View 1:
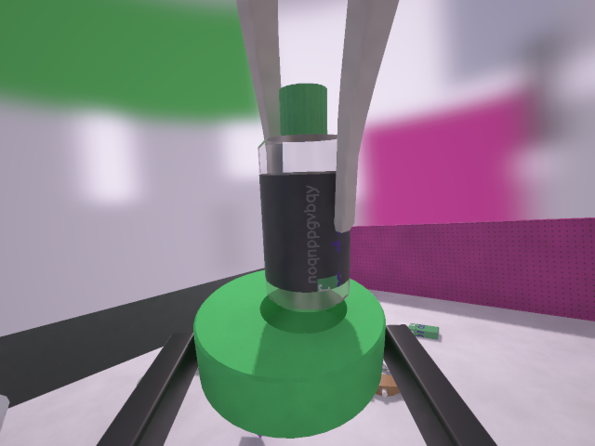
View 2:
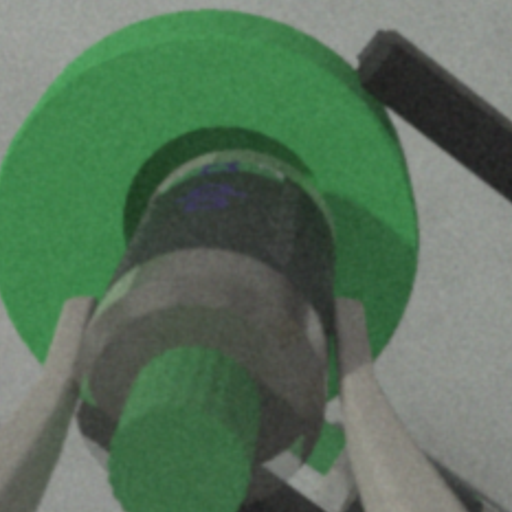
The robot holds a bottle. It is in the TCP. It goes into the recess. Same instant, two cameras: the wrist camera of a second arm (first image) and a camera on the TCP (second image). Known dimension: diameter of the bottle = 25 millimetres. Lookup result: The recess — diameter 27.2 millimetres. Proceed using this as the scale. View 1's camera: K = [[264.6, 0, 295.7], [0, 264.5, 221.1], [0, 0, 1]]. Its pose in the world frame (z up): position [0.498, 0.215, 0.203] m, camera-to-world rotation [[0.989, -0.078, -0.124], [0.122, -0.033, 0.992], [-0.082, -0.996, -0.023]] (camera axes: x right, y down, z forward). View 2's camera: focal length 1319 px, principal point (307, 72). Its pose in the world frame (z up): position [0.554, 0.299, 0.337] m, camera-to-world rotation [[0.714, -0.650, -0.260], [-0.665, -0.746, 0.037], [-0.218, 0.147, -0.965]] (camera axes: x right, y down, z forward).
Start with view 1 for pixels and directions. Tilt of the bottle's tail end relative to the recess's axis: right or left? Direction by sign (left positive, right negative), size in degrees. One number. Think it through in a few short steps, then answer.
Leading end at (307, 293)
50 mm back along its center line: (303, 119)
If it were straight, that would be at (306, 118)
The difference has a component of 2.9 px left
At about 3.85 px/mm, that's 2.9 / 3.85 = 0.8 mm
Its tail end leans asin(0.8 / 50) = 1° that way, so its leading end points right
Final answer: 1
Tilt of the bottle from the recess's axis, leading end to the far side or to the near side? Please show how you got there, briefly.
If it were straight, the bottle would be seen about 60° from end-on
It's seen about 63° from end-on
Its tail end leans 63 - 60 = 3° to the far side, so its leading end points to the near side
Final answer: Near side
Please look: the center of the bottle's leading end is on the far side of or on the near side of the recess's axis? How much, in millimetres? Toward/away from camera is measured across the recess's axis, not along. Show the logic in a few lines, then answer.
View 1: leading end at (307, 293), recess at (303, 305)
View 2: leading end at (239, 238), recess at (225, 224)
Let g be the gap along the axis, d the offset away from view 1's camera, and s the offset to the right in view 1
s ≈ 1.4 mm
In view 1 it looks 3.3 mm out along the axis: 0.84 g + 0.54 d - 0.01 s = 3.3
In view 2 it looks 2.2 mm across the axis (right is positive): -0.85 d + 0.53 s = 2.2
Solving: g = 5.0 mm, d = -1.7 mm
Final answer: Near side, 1.7 mm
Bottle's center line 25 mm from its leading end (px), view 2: (218, 318)
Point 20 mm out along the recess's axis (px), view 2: (215, 285)
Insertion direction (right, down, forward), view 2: [0.00, -0.25, 0.97]
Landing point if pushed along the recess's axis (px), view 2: (241, 224)
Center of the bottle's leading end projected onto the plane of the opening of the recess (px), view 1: (307, 308)
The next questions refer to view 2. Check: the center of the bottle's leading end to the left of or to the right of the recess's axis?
Right
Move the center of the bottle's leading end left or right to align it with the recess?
Left
